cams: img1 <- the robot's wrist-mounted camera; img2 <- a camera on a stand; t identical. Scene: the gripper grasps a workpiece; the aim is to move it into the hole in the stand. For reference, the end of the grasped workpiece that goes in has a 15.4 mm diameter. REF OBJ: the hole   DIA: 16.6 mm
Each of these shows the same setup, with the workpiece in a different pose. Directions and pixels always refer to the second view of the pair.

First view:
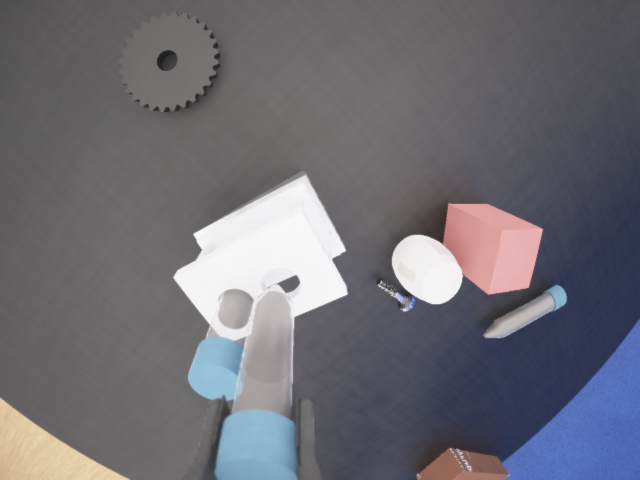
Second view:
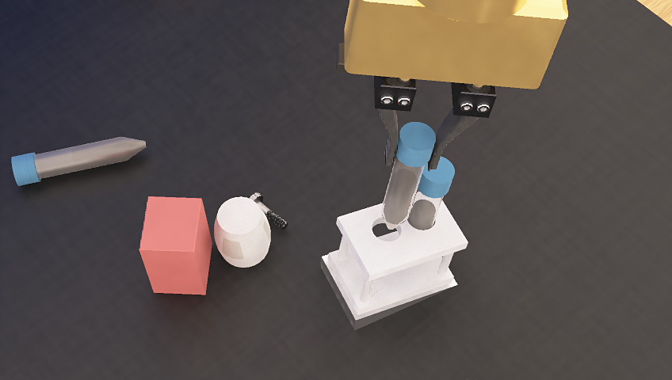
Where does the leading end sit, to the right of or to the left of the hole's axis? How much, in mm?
right, 1.8 mm
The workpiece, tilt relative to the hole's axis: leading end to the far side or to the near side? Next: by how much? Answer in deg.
far side, 1°
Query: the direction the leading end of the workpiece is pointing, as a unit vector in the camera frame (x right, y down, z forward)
[-0.13, 0.58, 0.81]
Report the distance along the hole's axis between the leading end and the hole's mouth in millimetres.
2.9 mm

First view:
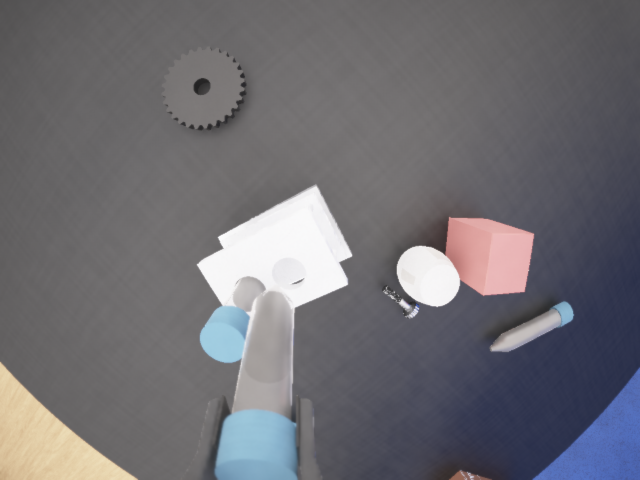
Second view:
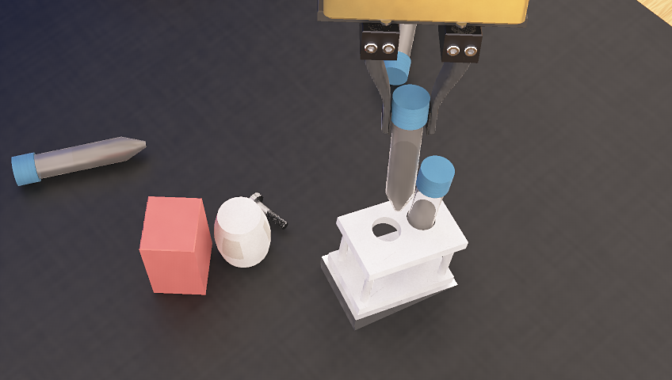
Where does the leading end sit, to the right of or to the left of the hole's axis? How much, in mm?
right, 2.7 mm
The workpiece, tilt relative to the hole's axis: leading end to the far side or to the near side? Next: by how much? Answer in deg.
near side, 5°
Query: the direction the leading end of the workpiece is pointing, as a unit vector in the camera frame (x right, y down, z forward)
[-0.04, 0.68, 0.73]
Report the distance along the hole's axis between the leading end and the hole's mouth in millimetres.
24.7 mm

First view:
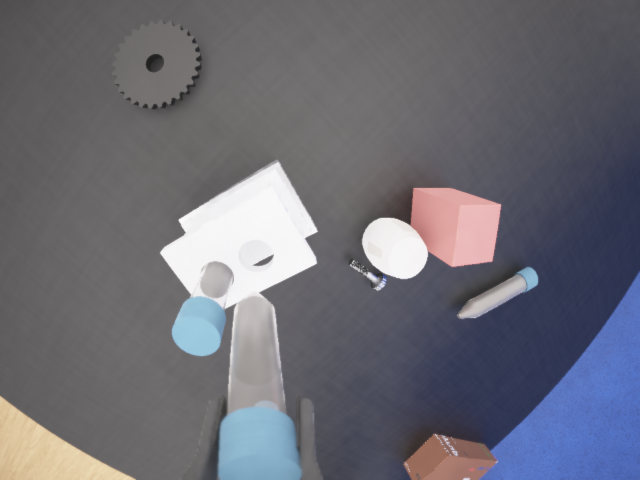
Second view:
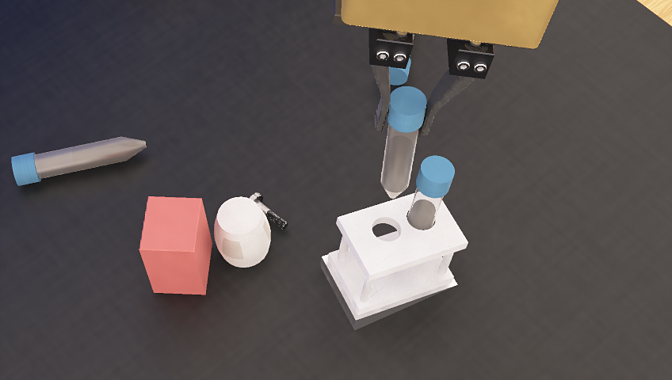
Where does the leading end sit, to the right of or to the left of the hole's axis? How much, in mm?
left, 2.2 mm
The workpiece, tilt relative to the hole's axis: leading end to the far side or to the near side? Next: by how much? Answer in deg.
far side, 3°
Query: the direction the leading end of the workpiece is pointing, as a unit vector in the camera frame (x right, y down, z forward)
[-0.05, 0.57, 0.82]
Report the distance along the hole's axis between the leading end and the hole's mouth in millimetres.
22.5 mm

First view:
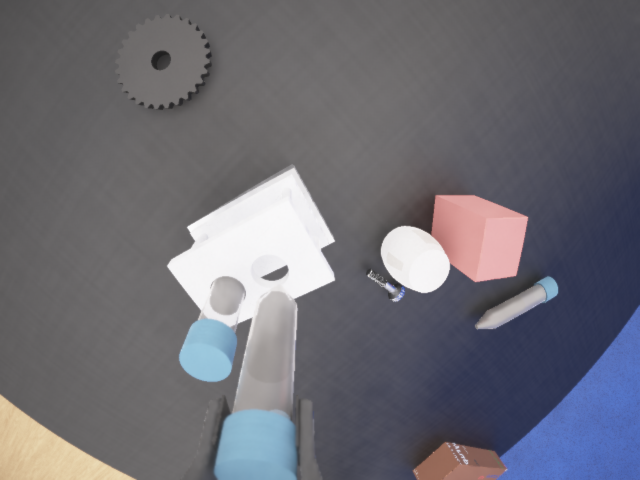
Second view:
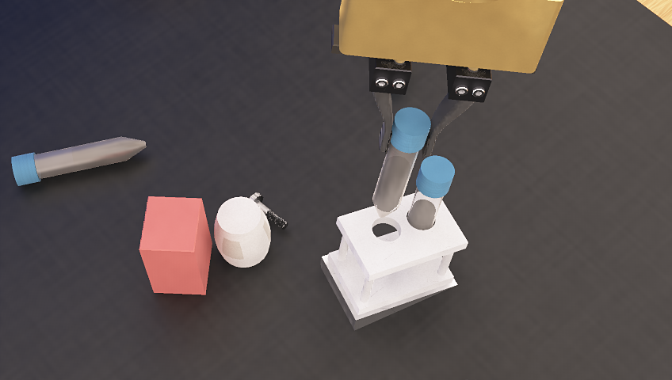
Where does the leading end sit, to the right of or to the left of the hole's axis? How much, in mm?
left, 4.9 mm
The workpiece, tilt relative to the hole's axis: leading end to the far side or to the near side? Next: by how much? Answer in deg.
0°
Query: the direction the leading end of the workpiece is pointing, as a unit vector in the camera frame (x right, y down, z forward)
[-0.16, 0.58, 0.80]
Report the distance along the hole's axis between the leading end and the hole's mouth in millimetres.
10.1 mm
